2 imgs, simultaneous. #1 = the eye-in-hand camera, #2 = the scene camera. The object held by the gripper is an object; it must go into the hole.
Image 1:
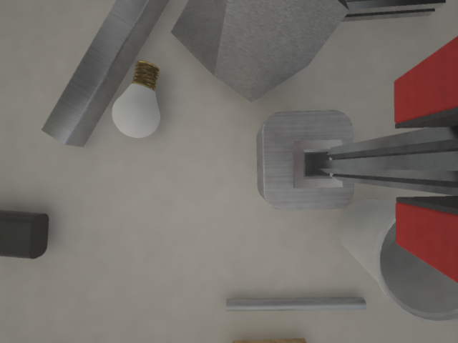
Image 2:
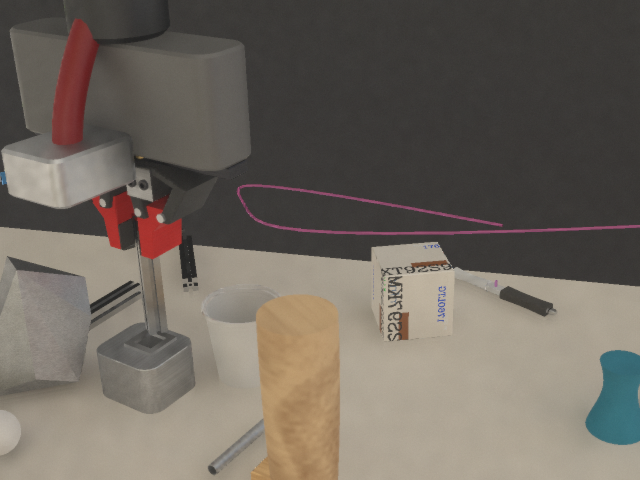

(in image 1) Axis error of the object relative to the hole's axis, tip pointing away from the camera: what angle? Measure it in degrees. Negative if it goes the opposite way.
0
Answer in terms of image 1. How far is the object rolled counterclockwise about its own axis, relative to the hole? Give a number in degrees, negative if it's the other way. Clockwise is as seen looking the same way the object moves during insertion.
-32
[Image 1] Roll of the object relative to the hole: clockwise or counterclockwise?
Clockwise
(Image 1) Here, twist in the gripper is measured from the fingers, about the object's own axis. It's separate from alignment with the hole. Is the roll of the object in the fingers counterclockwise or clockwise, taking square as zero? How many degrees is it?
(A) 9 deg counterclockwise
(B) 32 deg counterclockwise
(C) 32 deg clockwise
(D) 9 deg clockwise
C
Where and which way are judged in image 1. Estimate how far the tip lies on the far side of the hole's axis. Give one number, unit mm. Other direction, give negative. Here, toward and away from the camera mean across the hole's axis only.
5.6
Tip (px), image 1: (335, 164)
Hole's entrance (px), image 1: (318, 164)
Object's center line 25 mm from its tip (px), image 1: (371, 163)
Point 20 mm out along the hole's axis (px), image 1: (339, 163)
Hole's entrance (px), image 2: (150, 339)
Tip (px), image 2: (156, 329)
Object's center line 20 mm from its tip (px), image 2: (152, 297)
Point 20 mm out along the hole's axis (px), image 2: (146, 308)
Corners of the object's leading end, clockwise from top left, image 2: (145, 327), (163, 323), (168, 331), (150, 335)
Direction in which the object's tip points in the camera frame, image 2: [0.03, 0.91, 0.42]
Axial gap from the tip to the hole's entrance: 4.0 mm
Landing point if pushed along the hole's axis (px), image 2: (157, 335)
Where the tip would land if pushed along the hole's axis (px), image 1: (331, 164)
